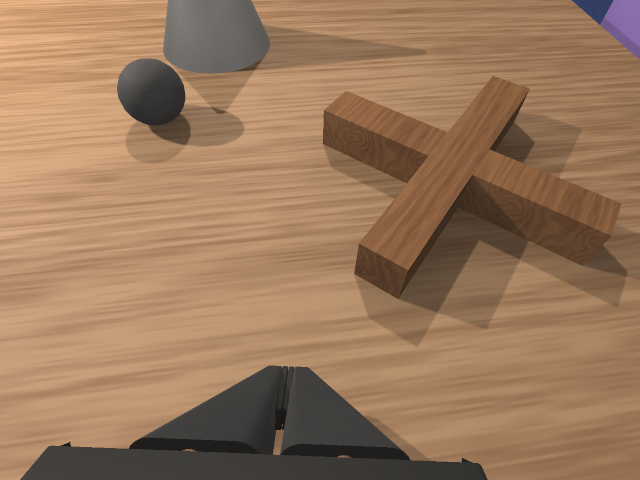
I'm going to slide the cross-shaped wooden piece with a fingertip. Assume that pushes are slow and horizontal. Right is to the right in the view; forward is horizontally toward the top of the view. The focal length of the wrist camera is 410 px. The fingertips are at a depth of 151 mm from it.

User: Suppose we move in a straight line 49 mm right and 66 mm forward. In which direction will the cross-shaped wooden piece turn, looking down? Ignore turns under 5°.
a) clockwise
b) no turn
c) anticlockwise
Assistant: b
